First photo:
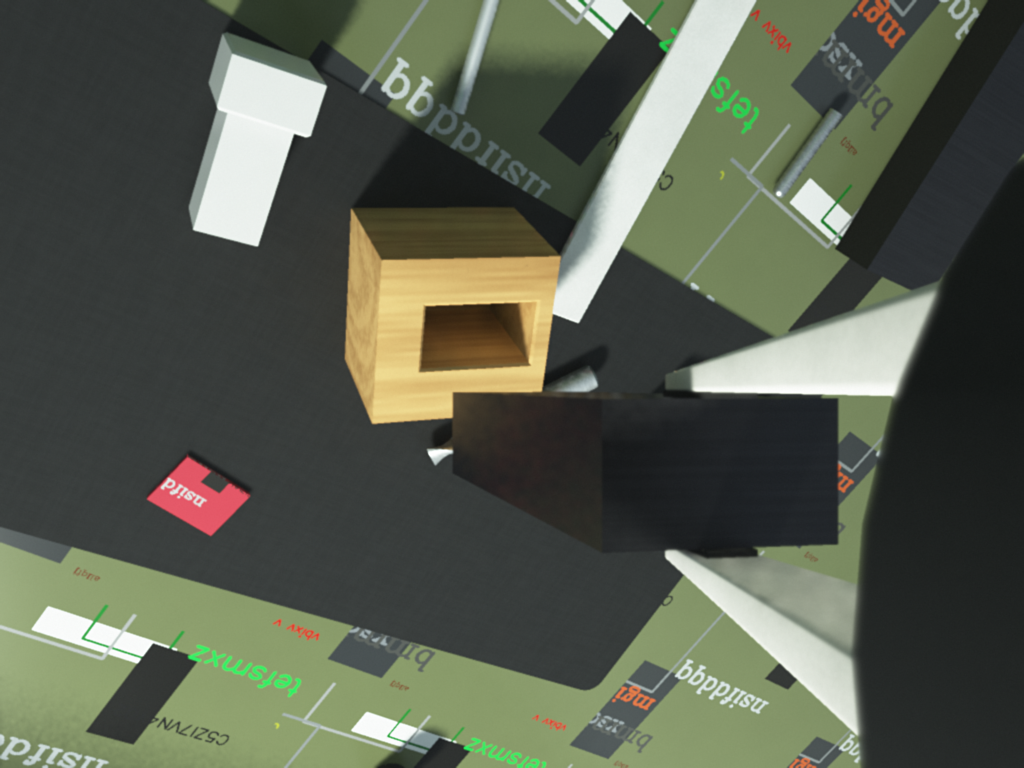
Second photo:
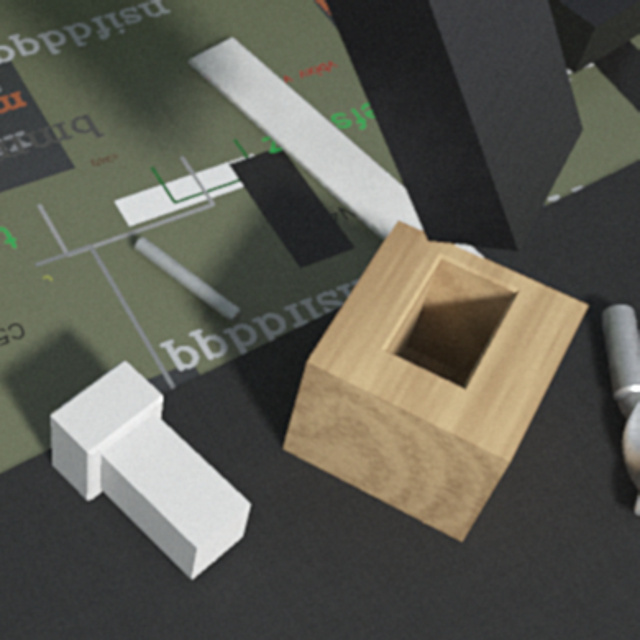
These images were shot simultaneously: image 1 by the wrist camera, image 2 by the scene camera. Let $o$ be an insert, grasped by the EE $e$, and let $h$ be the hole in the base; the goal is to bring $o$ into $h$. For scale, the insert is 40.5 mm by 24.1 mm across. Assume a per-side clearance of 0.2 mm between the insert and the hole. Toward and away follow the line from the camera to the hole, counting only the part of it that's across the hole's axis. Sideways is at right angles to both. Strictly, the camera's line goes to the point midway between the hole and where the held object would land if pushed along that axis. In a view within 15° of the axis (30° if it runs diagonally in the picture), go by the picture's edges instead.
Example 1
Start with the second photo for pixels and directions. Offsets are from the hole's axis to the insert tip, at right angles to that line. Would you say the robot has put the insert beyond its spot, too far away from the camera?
No
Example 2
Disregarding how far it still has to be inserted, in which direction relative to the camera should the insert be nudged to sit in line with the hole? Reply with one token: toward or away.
away
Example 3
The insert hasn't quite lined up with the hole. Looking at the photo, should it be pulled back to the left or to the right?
It should be pulled back to the right.
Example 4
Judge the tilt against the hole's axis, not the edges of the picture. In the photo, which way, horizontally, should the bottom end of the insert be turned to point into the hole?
Left
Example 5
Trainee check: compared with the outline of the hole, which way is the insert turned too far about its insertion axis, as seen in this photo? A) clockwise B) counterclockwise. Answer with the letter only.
A
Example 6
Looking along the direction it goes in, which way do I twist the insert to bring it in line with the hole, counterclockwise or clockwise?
Twist it 2° counterclockwise.
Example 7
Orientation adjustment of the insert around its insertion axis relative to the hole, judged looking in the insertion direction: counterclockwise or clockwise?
counterclockwise
